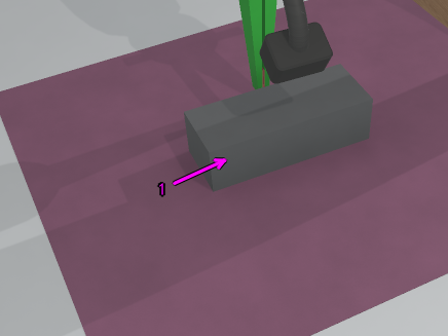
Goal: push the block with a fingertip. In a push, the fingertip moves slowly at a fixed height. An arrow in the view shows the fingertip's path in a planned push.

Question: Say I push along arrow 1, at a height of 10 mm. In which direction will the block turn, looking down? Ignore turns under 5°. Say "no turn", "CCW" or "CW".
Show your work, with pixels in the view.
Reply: The push goes from [174, 183] to [224, 160].
In the view, it goes mostly right.
The center of mass is at [279, 125]. Projected to the push's height, it's at [279, 135].
The push's line passes through the center of mass.
Pushing right, through the center of mass, slides it with almost no turn.
Answer: no turn
